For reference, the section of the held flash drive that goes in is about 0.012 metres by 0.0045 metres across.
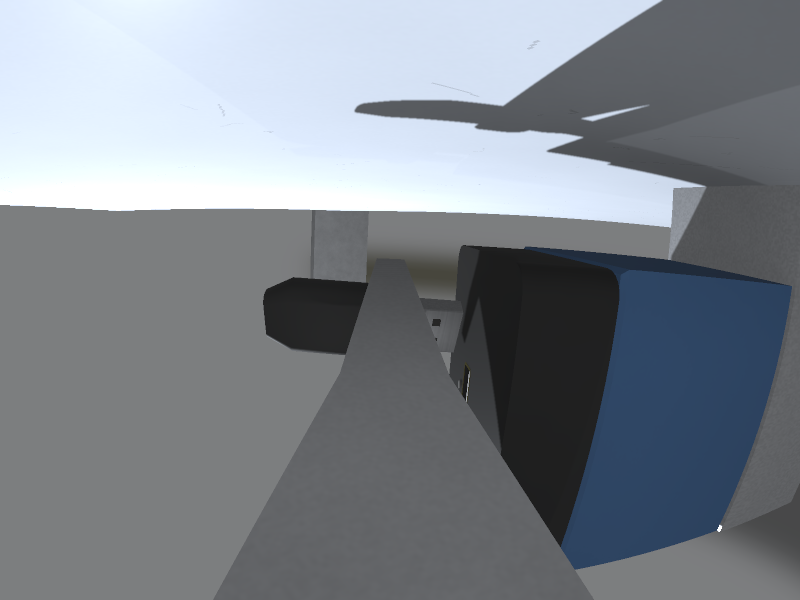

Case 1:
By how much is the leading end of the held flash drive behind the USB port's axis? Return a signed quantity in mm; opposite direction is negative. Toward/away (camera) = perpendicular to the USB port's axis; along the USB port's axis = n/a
2.0
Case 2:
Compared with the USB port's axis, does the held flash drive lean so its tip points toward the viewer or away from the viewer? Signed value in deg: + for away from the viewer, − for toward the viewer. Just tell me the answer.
1
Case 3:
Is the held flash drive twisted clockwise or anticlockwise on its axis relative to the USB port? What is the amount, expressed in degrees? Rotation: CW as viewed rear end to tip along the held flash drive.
clockwise, 23°
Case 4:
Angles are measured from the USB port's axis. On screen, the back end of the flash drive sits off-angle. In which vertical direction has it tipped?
Up
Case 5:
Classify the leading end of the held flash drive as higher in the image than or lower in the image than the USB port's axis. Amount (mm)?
higher, 15.1 mm
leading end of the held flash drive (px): (457, 327)
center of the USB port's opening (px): (465, 393)
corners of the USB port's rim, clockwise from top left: (465, 364), (470, 371), (464, 422), (460, 413)
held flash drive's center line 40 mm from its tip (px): (283, 314)
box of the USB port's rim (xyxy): [460, 364, 470, 422]
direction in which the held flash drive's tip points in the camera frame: [0.99, 0.08, 0.08]
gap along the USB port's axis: 1.5 mm
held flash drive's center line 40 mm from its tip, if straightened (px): (284, 321)
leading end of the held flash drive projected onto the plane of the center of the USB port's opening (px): (464, 327)
